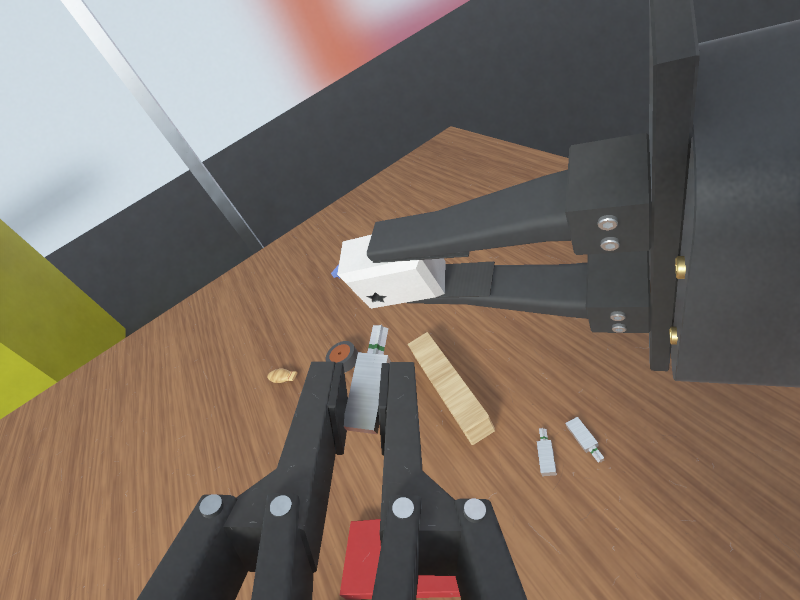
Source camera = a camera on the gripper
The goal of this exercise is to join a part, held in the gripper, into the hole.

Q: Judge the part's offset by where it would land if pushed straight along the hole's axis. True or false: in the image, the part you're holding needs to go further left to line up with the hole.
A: True
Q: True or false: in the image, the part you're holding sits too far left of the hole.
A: False
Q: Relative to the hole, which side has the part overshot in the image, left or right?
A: Right
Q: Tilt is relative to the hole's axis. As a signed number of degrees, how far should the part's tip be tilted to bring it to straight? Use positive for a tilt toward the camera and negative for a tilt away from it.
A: -3°
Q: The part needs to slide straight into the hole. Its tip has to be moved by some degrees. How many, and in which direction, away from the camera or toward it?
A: 3 degrees, away from the camera.
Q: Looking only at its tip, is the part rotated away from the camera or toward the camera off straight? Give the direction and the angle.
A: Toward the camera, 3°
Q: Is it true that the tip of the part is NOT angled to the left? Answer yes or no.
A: yes
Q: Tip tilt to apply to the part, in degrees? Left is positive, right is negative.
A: +5°
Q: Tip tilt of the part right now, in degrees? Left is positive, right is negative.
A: -5°
